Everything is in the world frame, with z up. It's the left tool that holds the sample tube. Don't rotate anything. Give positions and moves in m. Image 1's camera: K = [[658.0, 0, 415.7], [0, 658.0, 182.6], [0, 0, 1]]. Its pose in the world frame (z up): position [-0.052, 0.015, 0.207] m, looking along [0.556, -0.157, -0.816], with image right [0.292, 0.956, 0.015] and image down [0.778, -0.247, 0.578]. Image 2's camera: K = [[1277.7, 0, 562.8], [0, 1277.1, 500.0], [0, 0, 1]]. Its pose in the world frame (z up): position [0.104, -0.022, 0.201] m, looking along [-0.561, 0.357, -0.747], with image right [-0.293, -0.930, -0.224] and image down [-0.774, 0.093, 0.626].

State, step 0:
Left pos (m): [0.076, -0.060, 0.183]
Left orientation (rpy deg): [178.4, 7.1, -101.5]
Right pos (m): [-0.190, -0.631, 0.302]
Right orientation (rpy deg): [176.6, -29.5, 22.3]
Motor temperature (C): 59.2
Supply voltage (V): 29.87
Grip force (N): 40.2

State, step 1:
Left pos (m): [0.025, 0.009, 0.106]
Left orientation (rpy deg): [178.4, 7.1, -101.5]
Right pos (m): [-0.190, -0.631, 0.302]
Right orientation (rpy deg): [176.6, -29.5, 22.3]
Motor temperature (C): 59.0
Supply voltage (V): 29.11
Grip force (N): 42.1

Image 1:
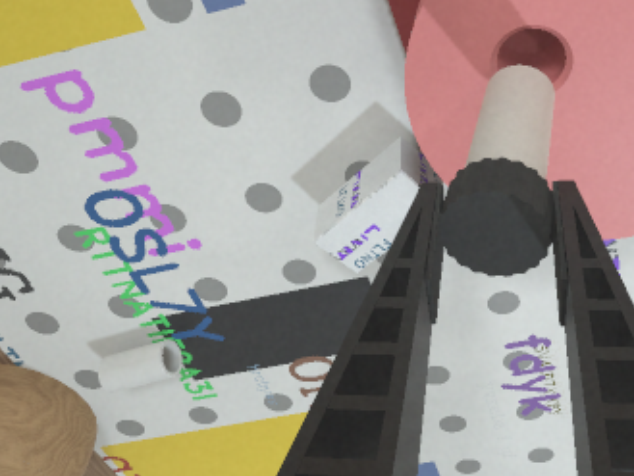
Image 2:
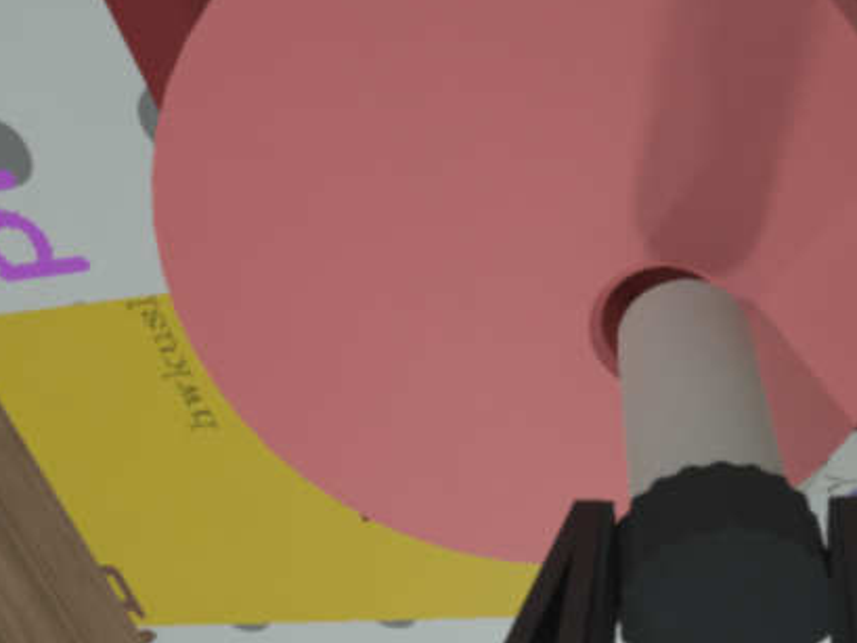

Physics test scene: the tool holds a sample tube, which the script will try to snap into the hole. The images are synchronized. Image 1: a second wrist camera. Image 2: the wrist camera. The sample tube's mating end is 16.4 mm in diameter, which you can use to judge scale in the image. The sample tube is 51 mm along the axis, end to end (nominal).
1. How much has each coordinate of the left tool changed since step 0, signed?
[-0.051, 0.069, -0.077]
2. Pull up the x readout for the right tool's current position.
-0.190 m
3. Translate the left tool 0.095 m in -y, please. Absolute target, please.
[0.025, -0.086, 0.106]
